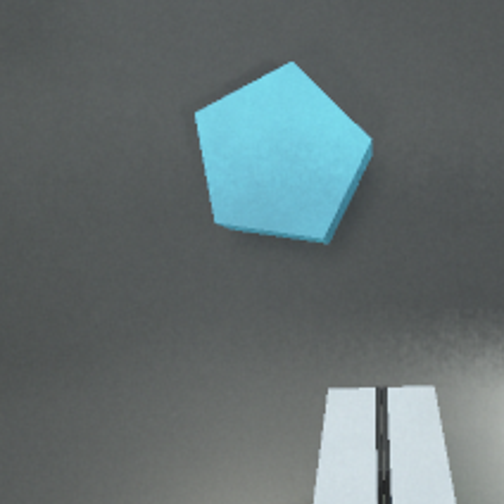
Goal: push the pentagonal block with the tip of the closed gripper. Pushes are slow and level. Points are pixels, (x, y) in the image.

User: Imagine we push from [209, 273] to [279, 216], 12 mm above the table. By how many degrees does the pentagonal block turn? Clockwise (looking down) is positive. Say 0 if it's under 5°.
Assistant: -11
